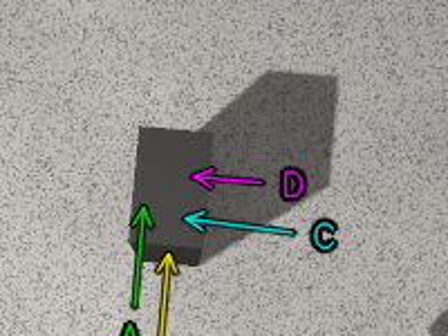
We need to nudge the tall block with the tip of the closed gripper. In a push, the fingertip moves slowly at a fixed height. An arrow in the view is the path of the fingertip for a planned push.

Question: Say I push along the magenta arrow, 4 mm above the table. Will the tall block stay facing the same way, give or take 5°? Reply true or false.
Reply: false
